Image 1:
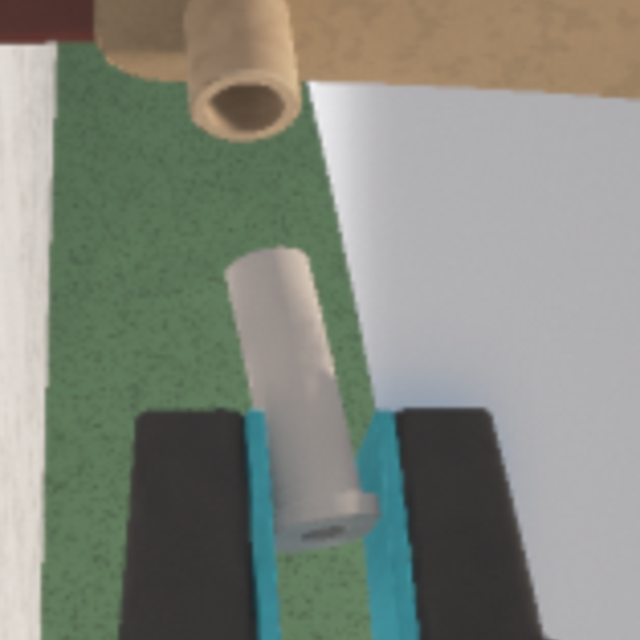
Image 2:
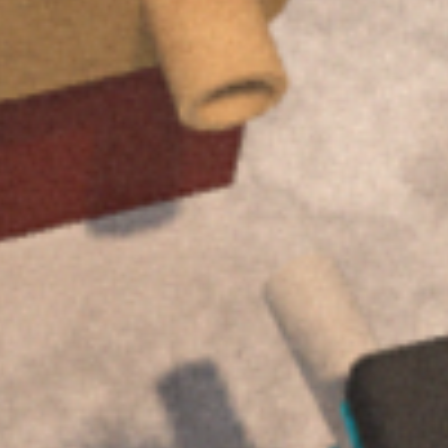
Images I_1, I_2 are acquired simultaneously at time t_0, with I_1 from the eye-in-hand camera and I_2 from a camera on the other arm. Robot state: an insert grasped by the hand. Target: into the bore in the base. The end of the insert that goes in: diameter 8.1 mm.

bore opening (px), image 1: (245, 108)
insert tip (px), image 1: (266, 268)
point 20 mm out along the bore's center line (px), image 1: (260, 265)
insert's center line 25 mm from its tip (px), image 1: (320, 512)
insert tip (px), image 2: (299, 278)
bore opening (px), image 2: (235, 102)
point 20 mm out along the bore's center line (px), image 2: (298, 278)
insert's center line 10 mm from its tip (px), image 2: (342, 362)
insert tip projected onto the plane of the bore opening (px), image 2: (235, 99)
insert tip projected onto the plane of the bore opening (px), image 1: (251, 108)
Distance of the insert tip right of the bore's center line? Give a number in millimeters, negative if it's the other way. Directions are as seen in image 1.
+1
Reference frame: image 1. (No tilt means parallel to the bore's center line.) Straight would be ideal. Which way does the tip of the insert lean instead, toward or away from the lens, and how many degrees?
Toward the lens, 6°
